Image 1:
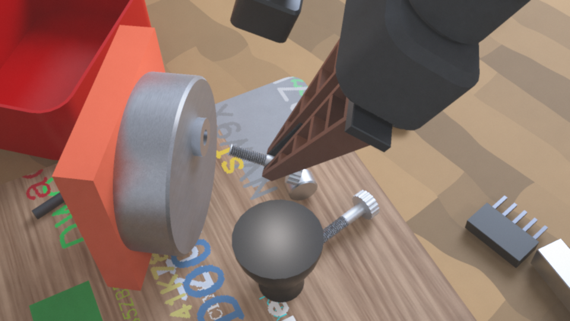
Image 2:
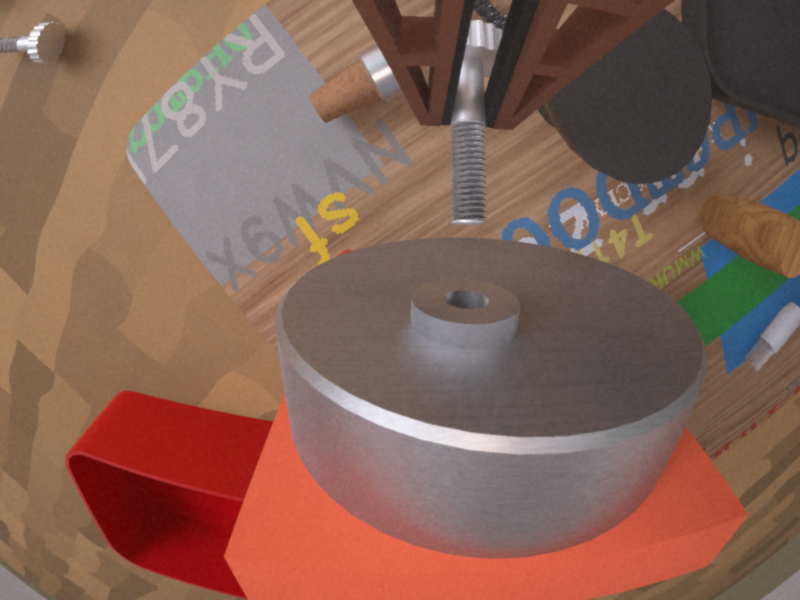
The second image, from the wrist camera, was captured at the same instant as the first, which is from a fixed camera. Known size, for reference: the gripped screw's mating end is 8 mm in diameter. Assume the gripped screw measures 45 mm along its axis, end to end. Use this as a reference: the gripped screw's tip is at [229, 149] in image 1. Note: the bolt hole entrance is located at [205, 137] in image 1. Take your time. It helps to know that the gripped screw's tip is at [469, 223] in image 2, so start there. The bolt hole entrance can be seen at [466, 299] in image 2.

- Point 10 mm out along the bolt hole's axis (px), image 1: [221, 139]
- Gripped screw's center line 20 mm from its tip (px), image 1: [261, 159]
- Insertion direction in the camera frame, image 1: [-0.99, -0.10, 0.12]
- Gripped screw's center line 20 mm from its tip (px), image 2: [468, 135]
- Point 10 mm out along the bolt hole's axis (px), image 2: [469, 253]
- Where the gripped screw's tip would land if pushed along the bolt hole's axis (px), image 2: [465, 284]
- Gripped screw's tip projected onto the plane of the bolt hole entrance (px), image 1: [206, 147]

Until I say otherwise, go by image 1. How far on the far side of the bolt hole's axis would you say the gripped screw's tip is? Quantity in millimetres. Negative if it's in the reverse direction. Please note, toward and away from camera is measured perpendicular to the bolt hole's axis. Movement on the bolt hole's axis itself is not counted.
6.0

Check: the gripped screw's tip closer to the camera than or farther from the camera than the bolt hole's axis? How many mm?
6.0 mm farther

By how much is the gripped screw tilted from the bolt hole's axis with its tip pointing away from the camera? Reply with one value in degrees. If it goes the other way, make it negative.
-14

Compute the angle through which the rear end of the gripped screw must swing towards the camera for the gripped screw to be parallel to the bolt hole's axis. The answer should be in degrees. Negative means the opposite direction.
14

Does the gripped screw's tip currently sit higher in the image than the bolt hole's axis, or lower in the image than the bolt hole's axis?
Lower
